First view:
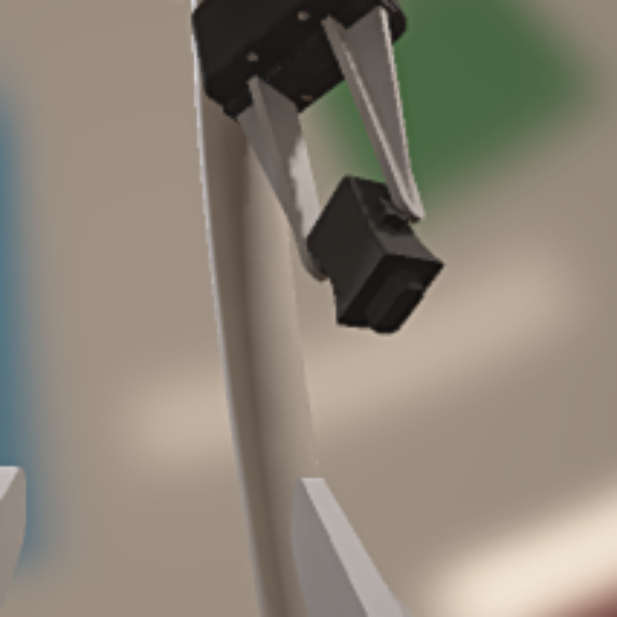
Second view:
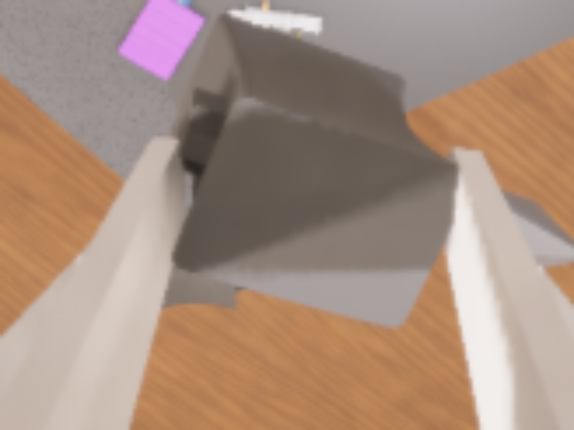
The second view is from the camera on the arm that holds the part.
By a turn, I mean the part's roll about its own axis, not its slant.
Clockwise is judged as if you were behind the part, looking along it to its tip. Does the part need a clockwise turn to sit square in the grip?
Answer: no
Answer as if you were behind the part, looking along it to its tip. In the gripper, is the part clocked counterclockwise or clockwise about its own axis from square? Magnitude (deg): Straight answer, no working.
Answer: 21° clockwise
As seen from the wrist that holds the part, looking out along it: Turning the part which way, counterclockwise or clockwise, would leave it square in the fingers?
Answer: counterclockwise
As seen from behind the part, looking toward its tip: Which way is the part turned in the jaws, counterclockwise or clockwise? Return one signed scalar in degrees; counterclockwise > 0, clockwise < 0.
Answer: -21
